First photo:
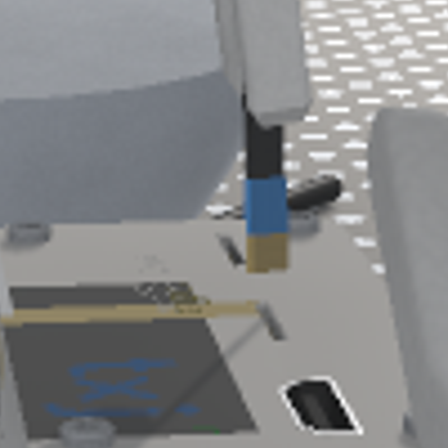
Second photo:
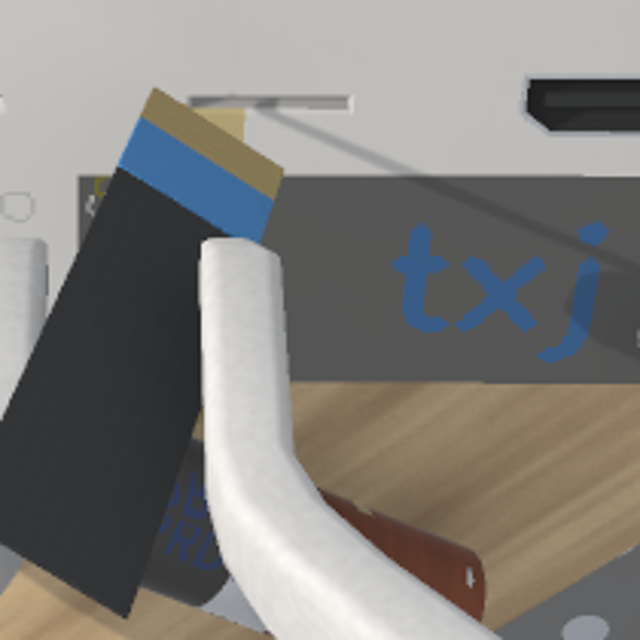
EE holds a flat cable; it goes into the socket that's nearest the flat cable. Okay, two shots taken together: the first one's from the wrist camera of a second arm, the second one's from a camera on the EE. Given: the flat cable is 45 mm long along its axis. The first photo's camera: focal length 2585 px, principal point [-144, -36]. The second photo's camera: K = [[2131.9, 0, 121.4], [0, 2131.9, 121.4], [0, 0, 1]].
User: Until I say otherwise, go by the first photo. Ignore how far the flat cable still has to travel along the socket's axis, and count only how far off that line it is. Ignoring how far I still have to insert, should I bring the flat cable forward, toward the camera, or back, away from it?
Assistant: I should bring it forward.

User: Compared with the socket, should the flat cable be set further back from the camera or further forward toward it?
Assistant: Further forward

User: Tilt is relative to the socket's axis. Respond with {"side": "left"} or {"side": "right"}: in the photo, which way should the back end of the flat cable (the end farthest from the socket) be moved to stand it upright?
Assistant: {"side": "right"}

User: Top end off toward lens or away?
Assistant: away
